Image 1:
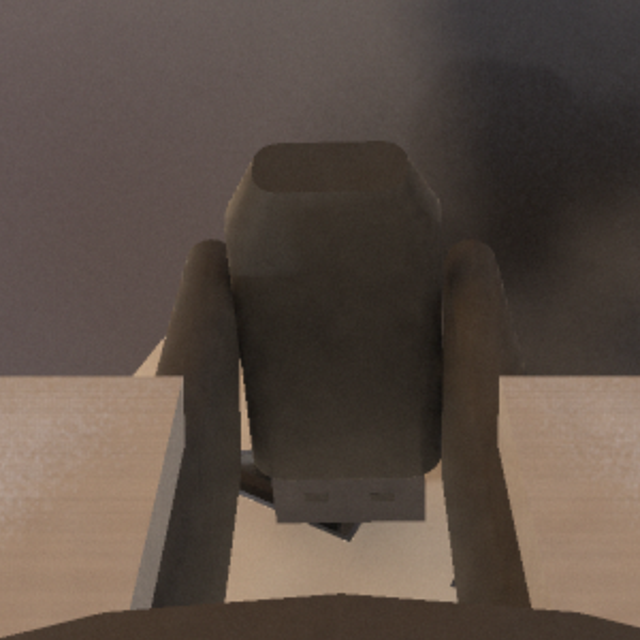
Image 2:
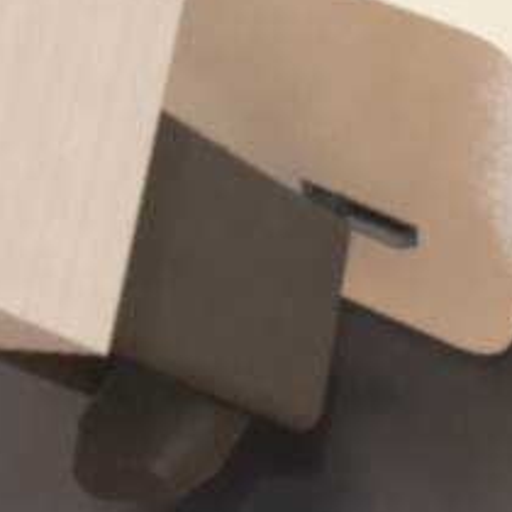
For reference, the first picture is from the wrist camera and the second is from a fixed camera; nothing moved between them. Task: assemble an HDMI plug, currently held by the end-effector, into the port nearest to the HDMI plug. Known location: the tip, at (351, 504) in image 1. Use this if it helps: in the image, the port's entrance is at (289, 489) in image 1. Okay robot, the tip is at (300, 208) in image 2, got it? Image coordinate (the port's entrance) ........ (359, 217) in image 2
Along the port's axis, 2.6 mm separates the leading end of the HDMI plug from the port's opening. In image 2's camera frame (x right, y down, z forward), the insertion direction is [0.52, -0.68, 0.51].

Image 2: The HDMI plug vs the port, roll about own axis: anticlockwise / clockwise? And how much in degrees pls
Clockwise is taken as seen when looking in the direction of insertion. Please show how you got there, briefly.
Across its tip, its midline runs from (293, 193) to (306, 222)
Matched to the port, that would run from (301, 194) to (299, 221)
So it's rolled about 24° anticlockwise
Answer: Anticlockwise, 24 deg
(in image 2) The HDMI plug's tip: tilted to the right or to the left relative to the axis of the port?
Left
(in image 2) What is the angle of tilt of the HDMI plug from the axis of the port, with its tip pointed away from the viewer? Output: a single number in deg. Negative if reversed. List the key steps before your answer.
Tip at (300, 208)
30 mm back along its center line: (189, 379)
If it were straight, that would be at (168, 398)
The difference has a component of 22.5 px toward the viewer
At about 3.62 px/mm, that's 22.5 / 3.62 = 6.2 mm
Its back end leans asin(6.2 / 30) = 12° that way, so its tip points away from the viewer
Answer: 12
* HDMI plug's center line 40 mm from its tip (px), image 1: (332, 215)
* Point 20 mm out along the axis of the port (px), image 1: (314, 340)
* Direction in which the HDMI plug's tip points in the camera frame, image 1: [0.04, 0.63, 0.78]
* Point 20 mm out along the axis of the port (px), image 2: (276, 342)
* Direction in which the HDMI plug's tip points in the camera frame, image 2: [0.44, -0.58, 0.68]
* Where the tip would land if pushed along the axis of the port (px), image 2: (310, 192)
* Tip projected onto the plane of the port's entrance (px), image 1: (347, 522)
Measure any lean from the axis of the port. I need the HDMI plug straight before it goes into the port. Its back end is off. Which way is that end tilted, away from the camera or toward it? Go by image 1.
Toward the camera.
